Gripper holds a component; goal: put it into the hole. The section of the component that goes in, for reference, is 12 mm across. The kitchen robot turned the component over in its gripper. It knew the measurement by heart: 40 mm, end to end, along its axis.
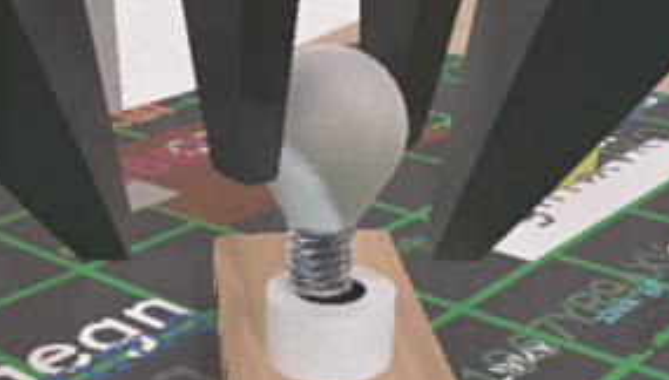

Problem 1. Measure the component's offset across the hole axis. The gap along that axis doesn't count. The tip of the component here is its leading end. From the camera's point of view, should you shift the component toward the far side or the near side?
The far side
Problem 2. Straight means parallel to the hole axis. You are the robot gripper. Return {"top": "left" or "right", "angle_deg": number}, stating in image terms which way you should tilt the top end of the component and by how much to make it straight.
{"top": "left", "angle_deg": 2.4}
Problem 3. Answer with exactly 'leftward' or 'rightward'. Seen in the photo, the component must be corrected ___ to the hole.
rightward
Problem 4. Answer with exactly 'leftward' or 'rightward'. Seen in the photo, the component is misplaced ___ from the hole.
leftward
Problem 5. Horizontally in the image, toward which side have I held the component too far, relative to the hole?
The left.
